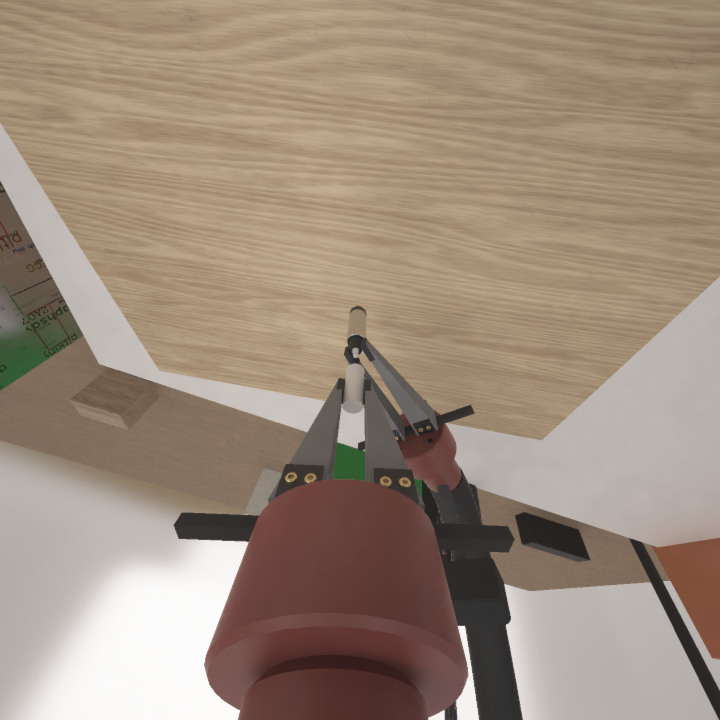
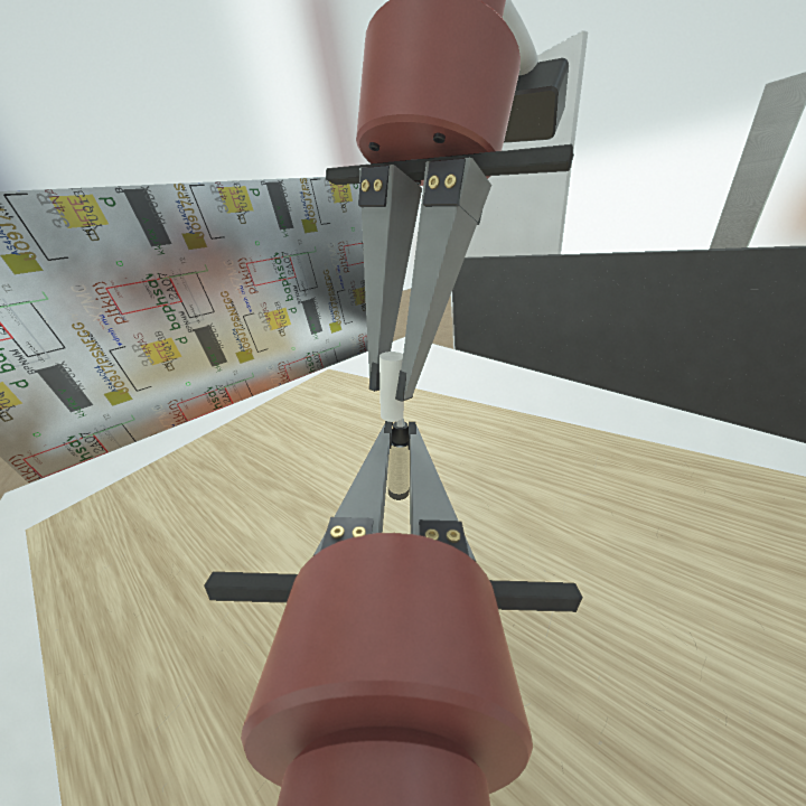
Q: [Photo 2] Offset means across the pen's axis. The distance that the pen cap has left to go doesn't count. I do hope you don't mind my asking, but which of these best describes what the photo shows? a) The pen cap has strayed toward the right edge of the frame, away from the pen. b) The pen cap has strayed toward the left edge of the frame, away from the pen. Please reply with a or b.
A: b
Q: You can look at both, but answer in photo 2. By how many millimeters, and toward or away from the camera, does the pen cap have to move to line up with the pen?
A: 9.2 mm away from the camera.
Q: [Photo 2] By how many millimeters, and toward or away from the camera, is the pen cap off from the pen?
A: 9.2 mm toward the camera.
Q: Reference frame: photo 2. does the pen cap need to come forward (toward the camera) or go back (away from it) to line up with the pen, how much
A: back, 9.2 mm
